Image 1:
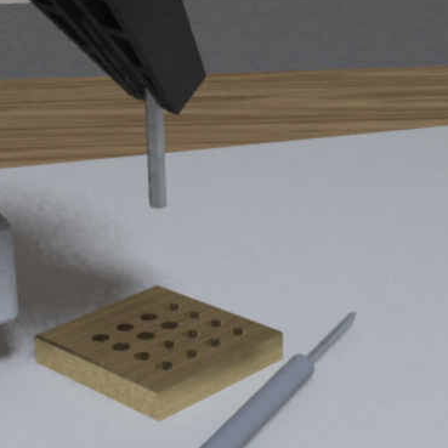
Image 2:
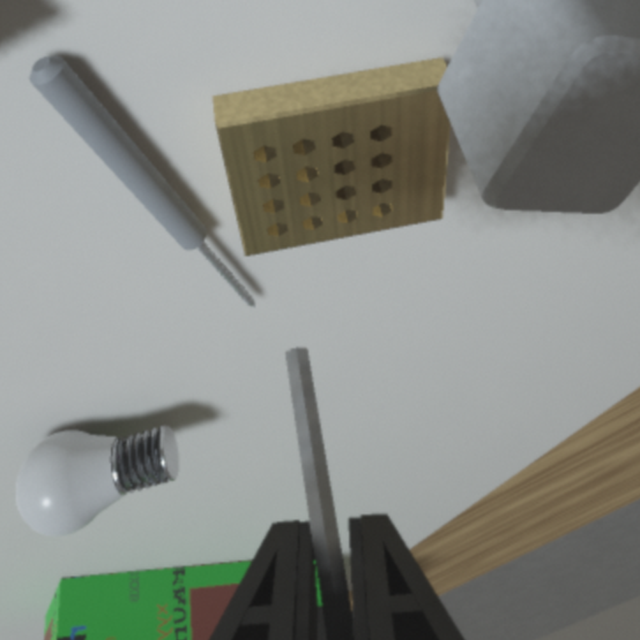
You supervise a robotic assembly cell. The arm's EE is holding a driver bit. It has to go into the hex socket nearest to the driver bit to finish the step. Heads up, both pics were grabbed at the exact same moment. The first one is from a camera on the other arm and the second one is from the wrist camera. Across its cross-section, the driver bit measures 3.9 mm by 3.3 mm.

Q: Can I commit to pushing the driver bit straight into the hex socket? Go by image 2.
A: Yes. It's lined up and straight, so guide it straight in.
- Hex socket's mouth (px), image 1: (164, 365)
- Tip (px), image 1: (158, 206)
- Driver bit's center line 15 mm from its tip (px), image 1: (155, 138)
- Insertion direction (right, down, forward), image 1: [0.05, 0.91, 0.40]
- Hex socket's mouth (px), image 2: (265, 154)
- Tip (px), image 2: (296, 352)
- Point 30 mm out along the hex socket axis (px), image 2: (288, 302)
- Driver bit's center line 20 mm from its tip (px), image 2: (320, 502)
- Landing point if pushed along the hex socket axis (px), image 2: (265, 154)
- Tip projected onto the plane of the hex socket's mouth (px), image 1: (164, 365)
